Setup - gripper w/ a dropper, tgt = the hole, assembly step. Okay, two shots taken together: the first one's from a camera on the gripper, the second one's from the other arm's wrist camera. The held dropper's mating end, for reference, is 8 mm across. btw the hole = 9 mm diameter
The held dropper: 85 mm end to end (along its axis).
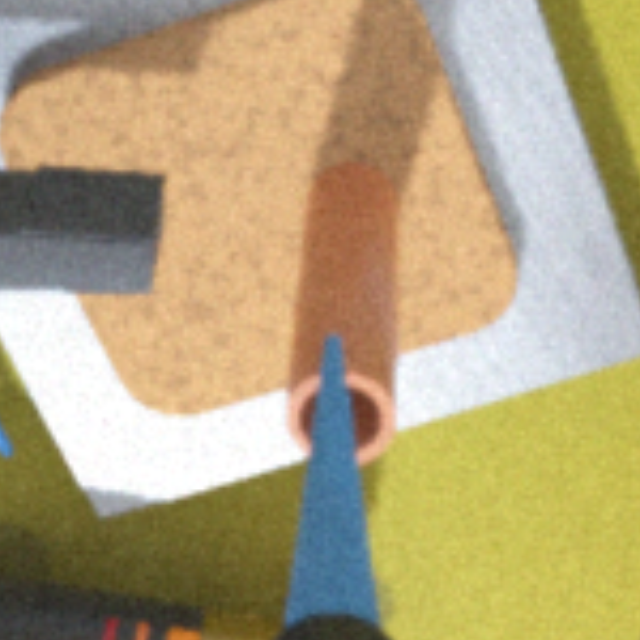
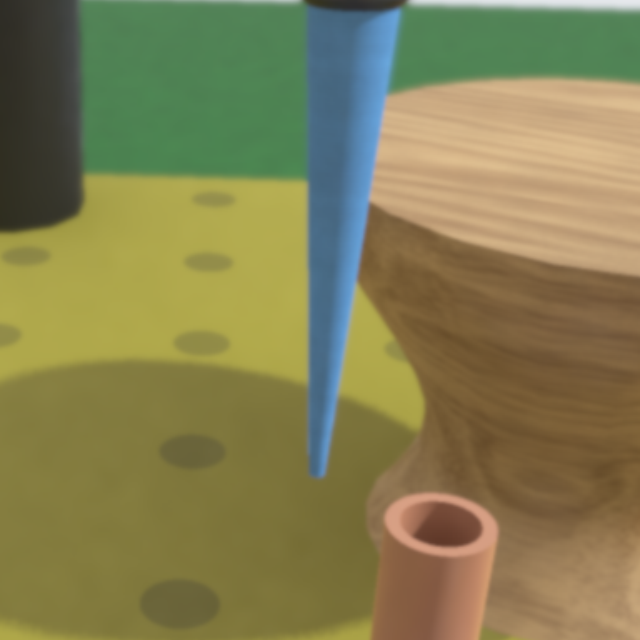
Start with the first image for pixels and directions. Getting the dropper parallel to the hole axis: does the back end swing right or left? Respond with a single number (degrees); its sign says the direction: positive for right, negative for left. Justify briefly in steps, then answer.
Tip at [332, 340]
30 mm back along its center line: [332, 525]
If it were straight, that would be at [319, 524]
The difference has a component of 13.2 px right
At about 11.72 px/mm, that's 13.2 / 11.72 = 1.1 mm
Its back end leans asin(1.1 / 30) = 2° that way, so its tip points left
Answer: -2
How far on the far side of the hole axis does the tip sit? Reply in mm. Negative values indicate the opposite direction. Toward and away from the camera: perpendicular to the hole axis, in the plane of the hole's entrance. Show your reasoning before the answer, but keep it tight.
The first image: tip at [332, 340], hole at [340, 420]
The second image: tip at [316, 473], hole at [441, 523]
Let g be the gap along the axis, d the offset away from the first image's camera, and s the offset to the right in the first image
s ≈ -1.3 mm
In the first image it looks -7.8 mm out along the axis: 0.56 g + 0.83 d = -7.8
In the second image it looks 3.2 mm out along the axis: 0.84 g + 0.16 d + 0.53 s = 3.2
Solving: g = 7.4 mm, d = -14.4 mm
Answer: -14.4
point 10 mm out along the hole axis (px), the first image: [336, 475]
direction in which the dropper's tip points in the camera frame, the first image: [-0.02, -0.49, 0.87]
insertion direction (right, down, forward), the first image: [0.01, -0.48, 0.87]
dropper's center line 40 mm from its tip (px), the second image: [347, 81]
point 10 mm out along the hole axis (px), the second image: [453, 444]
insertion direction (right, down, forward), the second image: [-0.01, 0.85, 0.53]
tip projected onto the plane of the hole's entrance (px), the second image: [311, 531]
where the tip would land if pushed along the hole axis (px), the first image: [335, 303]
